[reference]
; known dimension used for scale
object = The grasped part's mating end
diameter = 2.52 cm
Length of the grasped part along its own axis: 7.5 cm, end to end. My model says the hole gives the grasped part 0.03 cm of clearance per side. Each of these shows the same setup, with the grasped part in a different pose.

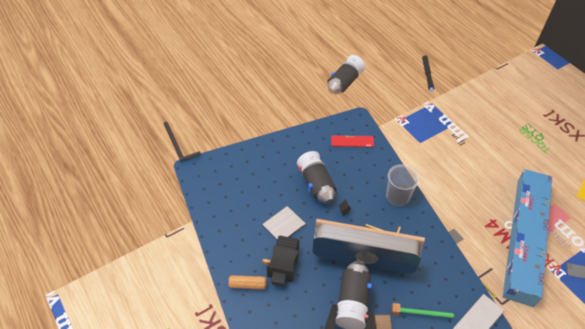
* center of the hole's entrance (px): (366, 257)

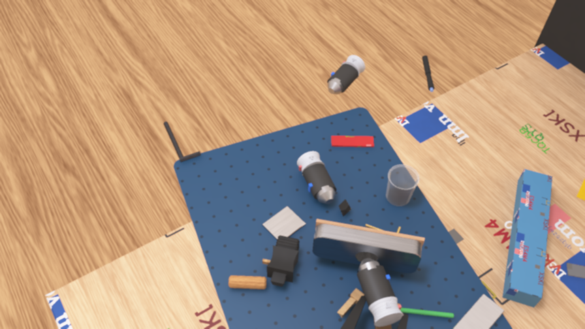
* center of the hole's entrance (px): (366, 257)

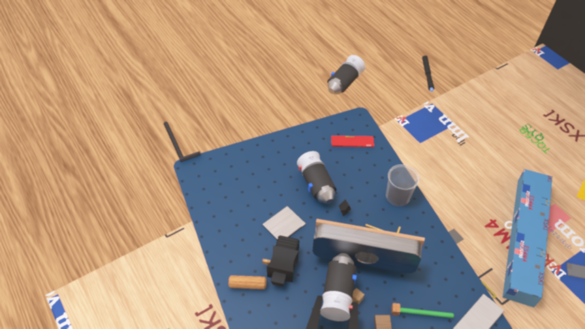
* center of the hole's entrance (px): (366, 257)

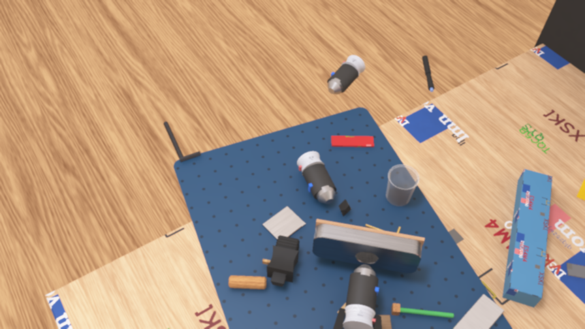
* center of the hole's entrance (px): (366, 257)

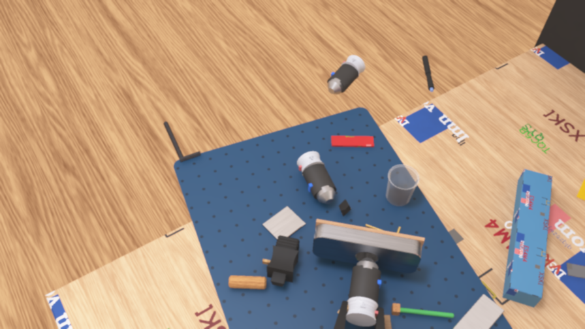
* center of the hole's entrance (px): (366, 257)

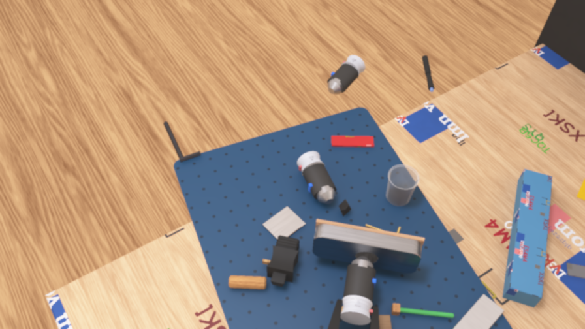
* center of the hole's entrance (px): (366, 257)

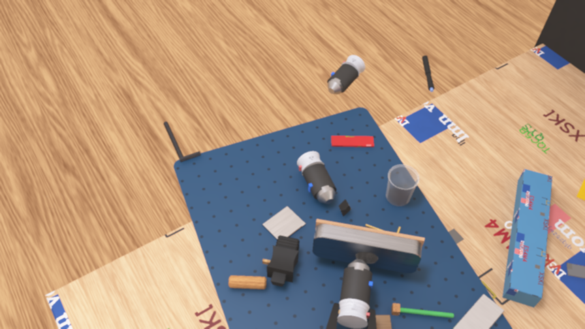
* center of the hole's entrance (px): (366, 257)

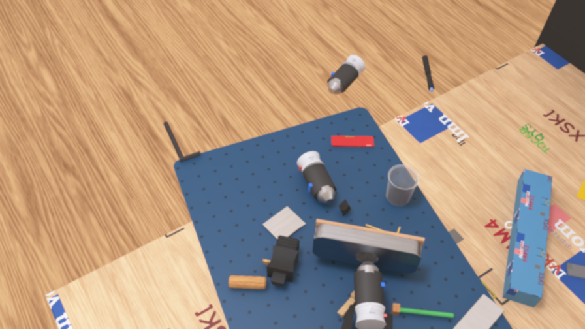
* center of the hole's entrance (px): (366, 257)
